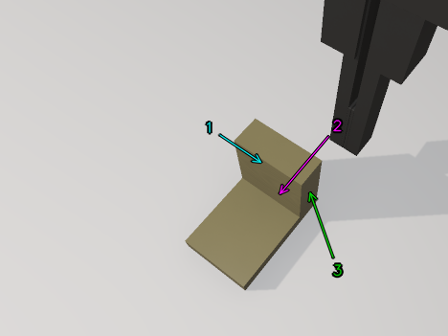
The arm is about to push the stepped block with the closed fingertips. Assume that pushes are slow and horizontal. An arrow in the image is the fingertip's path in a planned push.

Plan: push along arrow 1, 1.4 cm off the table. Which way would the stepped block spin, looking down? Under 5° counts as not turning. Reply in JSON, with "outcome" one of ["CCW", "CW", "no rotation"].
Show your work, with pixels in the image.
The push goes from (219, 135) to (260, 162).
In the image, it goes mostly right.
The center of mass is at (266, 194).
The push's line passes above the center of mass.
Pushing right, above the center of mass, turns it clockwise.
Answer: {"outcome": "CW"}
